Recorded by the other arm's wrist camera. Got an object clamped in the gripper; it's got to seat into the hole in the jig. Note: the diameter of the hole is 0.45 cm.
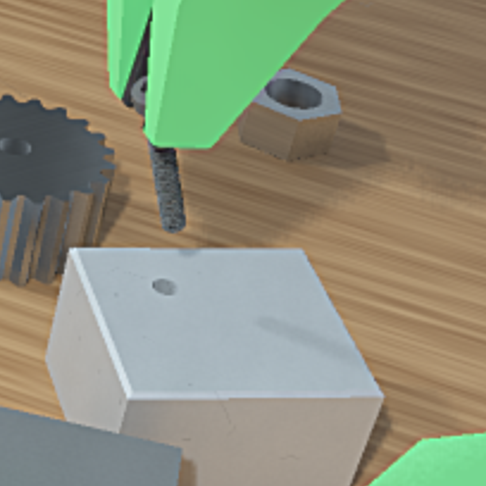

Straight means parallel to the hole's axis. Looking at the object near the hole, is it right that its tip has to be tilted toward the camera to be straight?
Yes
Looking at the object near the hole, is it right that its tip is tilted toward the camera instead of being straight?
No
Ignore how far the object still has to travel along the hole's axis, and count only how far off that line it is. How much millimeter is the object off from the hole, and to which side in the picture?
1.3 mm to the left
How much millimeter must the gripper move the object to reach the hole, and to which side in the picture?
1.3 mm to the right
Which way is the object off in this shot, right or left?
It's off to the left.
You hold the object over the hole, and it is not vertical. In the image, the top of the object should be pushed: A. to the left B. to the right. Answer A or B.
B
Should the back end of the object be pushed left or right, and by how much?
Right, 16°
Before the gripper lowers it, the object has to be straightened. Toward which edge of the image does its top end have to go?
Right
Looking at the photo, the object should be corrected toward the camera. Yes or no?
No
